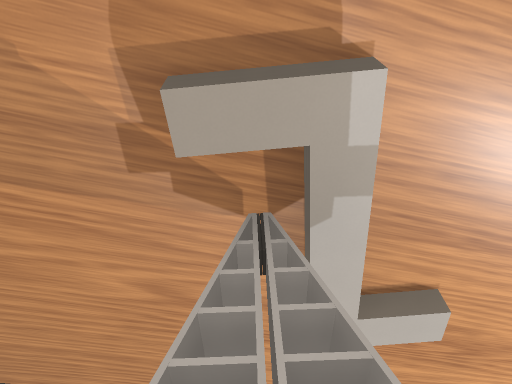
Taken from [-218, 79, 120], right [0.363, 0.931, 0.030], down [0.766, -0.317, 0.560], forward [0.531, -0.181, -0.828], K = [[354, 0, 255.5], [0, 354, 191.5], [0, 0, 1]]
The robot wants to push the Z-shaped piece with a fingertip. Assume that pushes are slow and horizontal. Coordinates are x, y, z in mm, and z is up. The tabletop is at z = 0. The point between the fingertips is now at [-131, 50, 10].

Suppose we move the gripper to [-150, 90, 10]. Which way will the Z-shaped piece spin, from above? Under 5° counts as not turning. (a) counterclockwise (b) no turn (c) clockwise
c
